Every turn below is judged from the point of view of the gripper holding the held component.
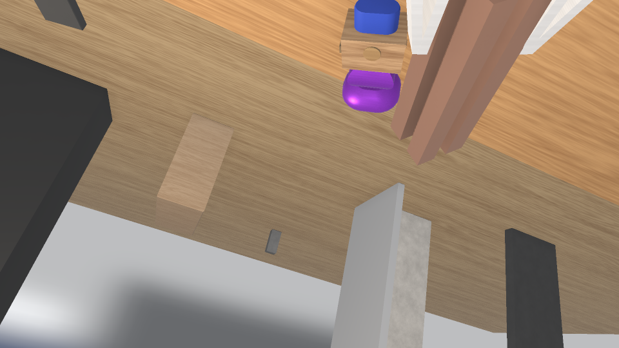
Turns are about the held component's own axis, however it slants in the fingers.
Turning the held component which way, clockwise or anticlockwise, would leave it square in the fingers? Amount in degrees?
Clockwise, 24°
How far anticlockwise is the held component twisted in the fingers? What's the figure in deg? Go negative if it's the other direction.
+24
